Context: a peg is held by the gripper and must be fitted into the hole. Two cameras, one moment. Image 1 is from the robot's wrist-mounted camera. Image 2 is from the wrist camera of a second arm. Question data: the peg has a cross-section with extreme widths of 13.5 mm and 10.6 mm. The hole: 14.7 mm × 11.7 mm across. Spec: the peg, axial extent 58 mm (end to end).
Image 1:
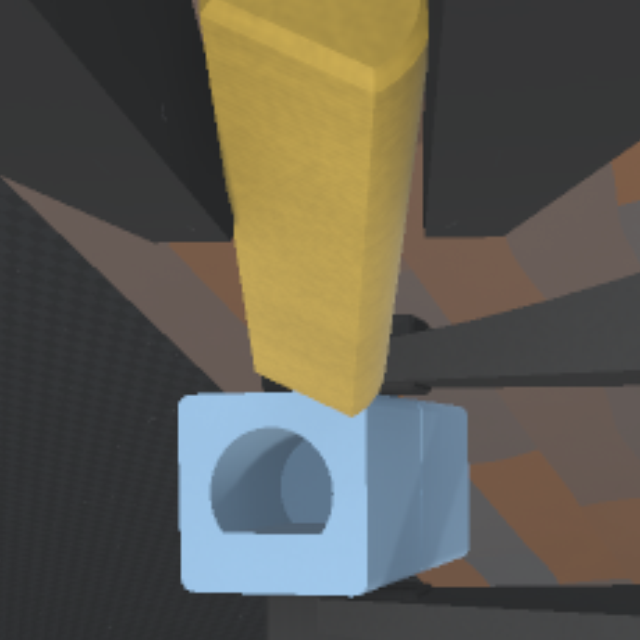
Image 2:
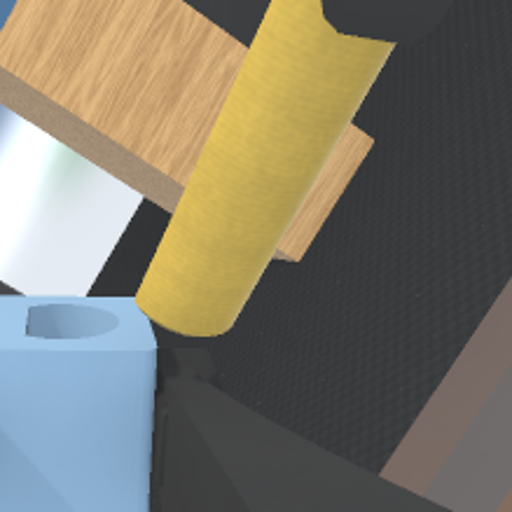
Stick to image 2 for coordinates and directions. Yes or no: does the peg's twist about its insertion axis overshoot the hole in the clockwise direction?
Yes
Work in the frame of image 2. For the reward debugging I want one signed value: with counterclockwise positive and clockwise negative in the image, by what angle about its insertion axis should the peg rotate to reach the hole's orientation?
24°
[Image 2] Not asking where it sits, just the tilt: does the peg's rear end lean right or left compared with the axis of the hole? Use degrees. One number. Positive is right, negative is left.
18
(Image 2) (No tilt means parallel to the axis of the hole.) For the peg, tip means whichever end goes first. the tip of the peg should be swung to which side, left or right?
right
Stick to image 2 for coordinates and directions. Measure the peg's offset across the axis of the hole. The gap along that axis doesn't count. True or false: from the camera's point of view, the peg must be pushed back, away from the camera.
True
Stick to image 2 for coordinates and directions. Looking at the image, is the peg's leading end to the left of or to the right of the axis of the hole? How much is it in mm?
13.9 mm right
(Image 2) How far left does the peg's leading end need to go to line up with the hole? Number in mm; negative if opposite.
13.9
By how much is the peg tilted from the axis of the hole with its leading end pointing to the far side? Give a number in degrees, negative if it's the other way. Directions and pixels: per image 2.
19
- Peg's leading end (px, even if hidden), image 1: (320, 366)
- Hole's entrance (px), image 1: (270, 493)
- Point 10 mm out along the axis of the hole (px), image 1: (233, 497)
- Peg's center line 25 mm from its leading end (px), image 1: (319, 256)
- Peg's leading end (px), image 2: (177, 302)
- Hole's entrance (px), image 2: (61, 320)
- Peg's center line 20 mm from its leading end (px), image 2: (256, 147)
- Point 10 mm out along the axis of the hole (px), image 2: (62, 241)
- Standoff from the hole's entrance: 4.7 mm
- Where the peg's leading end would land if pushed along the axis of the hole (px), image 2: (174, 340)
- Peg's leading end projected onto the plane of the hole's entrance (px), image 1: (335, 369)
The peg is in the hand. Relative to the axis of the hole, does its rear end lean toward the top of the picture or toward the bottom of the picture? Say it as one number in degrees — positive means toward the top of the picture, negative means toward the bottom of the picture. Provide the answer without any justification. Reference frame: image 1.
18
